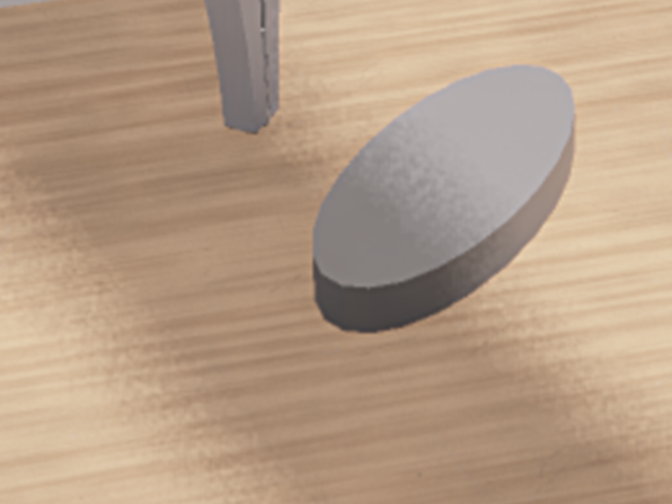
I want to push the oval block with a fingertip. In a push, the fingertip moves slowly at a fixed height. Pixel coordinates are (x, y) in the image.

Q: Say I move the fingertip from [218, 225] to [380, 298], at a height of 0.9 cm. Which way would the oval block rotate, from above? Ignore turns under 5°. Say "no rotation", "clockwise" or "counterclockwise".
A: counterclockwise
